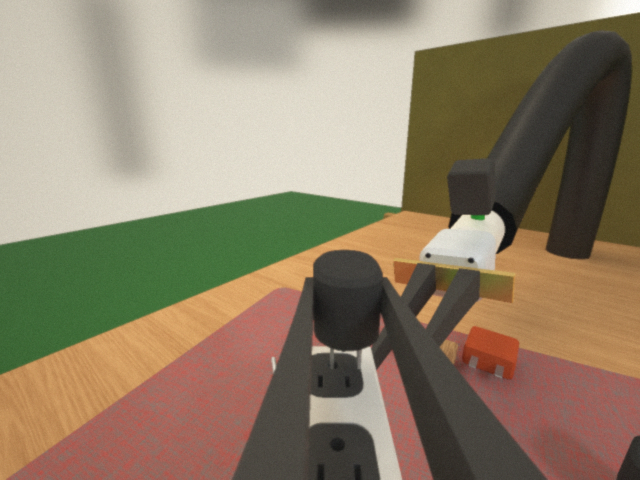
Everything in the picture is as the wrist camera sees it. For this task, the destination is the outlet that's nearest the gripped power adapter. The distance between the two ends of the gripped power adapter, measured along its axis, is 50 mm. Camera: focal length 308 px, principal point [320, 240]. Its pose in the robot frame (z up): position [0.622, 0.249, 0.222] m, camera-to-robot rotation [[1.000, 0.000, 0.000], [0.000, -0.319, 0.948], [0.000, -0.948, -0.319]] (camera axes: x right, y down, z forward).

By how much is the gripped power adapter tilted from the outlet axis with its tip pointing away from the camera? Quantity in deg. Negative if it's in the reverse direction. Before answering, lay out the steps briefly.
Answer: If it were straight, the gripped power adapter would be seen about 51° from end-on
It's seen about 51° from end-on
Its back end leans 51 - 51 = 0°
Answer: 0
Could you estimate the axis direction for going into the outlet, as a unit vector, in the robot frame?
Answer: [0.00, 0.00, -1.00]
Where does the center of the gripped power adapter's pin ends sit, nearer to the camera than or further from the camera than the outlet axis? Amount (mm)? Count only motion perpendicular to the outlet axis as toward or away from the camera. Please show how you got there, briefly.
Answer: Tip at [344, 357], outlet at [333, 373]
Gap along the axis ≈ 6.6 mm
Pushed straight in, it lands at [344, 368]
Its miss has a component of 5.4 px further from the camera
Scale that way ≈ 1.46 px/mm
Offset = 5.4 / 1.46 = 3.7 mm
Answer: 3.7 mm further
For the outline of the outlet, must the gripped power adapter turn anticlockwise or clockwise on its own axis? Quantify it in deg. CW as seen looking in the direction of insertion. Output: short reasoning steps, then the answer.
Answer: Across its tip, its midline runs from [329, 357] to [358, 357]
Matched to the outlet, that would run from [329, 357] to [358, 357]
So it's rolled about 0°
Answer: 0°
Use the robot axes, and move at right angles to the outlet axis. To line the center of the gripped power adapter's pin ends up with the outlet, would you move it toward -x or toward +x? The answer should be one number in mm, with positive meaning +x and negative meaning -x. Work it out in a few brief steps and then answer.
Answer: Move to the right ≈ -5.0 mm, along [1.00, -0.08, 0.00]
Move further from the camera ≈ -3.7 mm, along [0.08, 1.00, 0.00]
x: -5.0 × 1.0 + -3.7 × 0.08 = -5.3 mm
Answer: -5.3
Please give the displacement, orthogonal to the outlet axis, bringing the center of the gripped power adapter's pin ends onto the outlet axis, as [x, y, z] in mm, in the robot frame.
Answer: [-5.3, -3.3, 0.0]
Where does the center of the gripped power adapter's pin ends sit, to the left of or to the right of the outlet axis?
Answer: Right
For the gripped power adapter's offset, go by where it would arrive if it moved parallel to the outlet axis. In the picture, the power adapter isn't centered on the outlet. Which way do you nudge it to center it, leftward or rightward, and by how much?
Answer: Leftward, 5.0 mm
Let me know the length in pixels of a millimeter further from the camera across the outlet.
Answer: 1.5
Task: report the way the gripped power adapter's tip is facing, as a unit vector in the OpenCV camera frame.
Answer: [0.00, 0.95, 0.32]
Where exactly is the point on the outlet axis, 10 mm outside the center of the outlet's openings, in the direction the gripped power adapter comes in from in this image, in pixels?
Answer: [333, 356]
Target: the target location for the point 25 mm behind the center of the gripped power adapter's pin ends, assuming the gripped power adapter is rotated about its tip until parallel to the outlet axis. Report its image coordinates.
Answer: [345, 312]
